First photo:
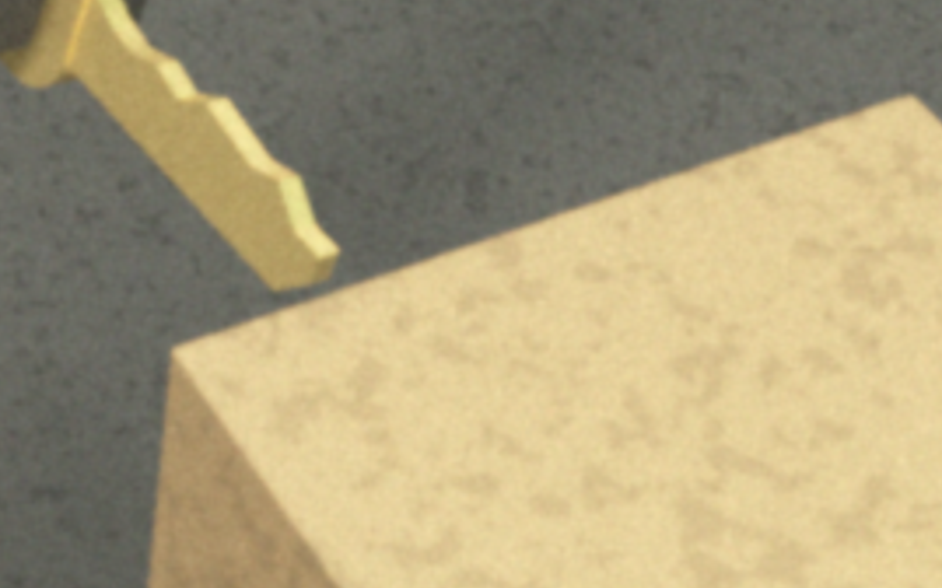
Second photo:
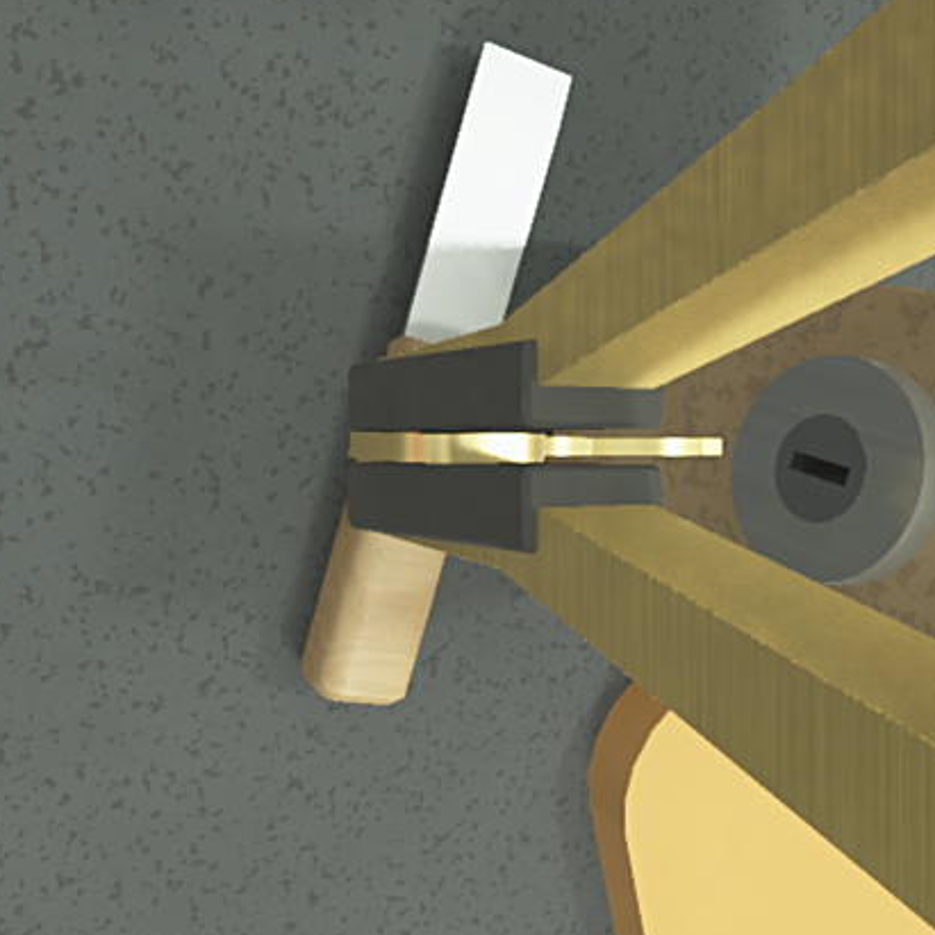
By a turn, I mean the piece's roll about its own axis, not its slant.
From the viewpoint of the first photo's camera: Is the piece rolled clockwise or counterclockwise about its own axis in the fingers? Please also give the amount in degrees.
counterclockwise, 2°
